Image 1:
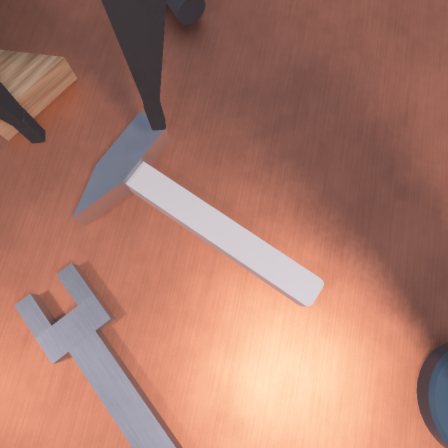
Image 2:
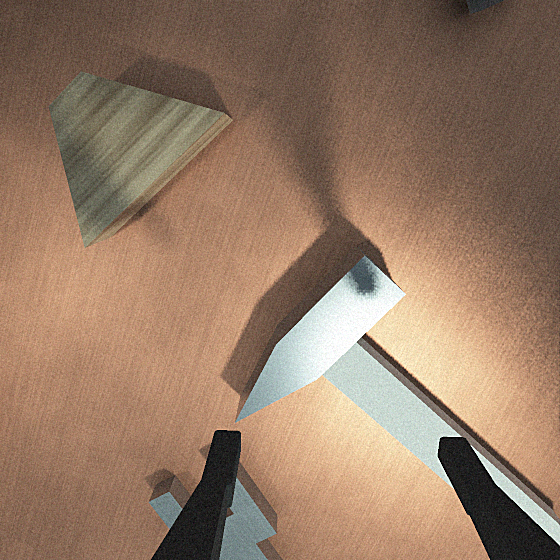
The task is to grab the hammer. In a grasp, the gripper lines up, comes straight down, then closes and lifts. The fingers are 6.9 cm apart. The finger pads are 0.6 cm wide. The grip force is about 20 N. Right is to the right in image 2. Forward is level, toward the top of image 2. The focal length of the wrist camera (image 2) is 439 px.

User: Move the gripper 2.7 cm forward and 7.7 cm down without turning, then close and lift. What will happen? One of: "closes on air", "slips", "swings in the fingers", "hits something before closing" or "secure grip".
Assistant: swings in the fingers

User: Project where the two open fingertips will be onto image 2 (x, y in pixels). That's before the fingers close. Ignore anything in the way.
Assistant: [256, 301] and [393, 305]
